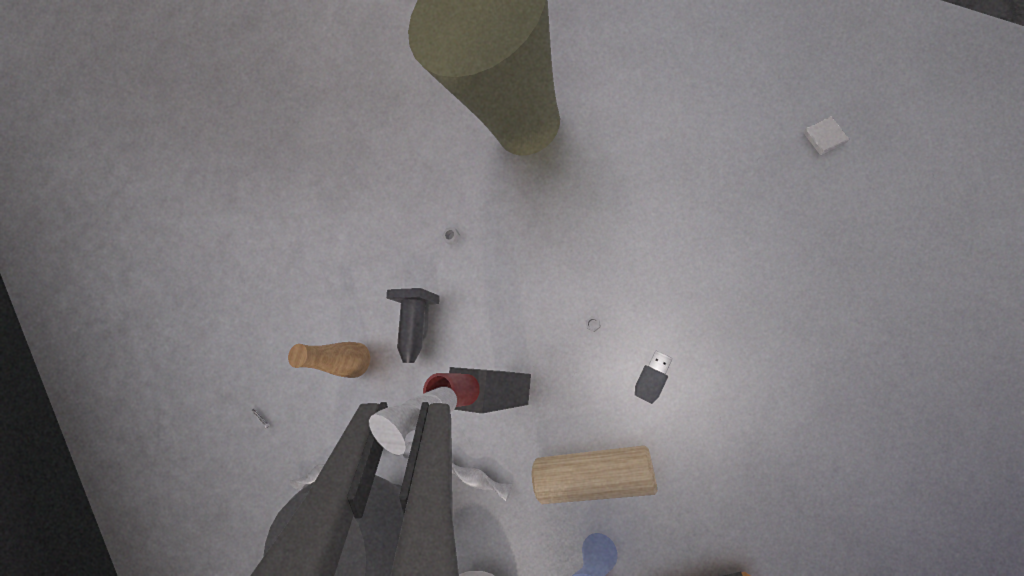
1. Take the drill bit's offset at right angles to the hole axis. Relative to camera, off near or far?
Near
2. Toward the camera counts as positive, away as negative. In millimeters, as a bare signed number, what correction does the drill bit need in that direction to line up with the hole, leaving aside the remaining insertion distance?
-4.4
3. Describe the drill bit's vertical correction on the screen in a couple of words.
Move it up
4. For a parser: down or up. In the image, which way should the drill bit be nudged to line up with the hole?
up
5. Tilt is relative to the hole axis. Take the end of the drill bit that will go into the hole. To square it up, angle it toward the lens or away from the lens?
Toward the lens
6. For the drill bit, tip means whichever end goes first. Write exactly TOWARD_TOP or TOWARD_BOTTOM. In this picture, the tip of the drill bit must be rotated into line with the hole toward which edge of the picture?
TOWARD_BOTTOM
